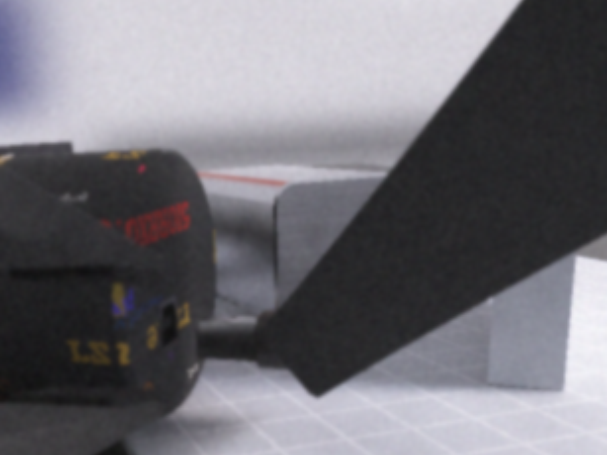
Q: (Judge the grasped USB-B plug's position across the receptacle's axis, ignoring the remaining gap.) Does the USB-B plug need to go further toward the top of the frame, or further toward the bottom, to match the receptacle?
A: Further toward the top
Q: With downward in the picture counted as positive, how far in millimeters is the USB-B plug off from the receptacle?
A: +2.1 mm
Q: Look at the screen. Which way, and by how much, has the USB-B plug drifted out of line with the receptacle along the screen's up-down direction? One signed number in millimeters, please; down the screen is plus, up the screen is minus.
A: +2.1 mm
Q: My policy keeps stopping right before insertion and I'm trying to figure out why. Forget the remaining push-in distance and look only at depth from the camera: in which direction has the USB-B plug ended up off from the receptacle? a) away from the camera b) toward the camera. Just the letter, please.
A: a
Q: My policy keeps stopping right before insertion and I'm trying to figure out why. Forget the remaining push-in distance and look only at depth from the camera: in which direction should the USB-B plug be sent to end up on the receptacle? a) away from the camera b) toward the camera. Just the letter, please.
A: b
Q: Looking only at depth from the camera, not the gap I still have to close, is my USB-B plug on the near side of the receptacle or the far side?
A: It's on the far side.
